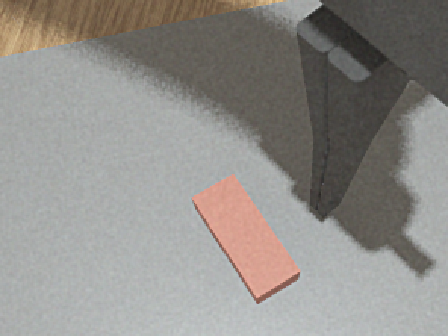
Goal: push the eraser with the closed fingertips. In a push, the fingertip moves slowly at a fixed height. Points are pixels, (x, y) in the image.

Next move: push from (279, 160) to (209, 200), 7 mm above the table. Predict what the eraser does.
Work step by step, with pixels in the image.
In the image, it goes mostly left.
The center of mass is at (245, 238).
The push's line passes above the center of mass.
Pushing left, above the center of mass, turns it counterclockwise.
Answer: It slides, and turns counterclockwise by about 30° (seen from above).
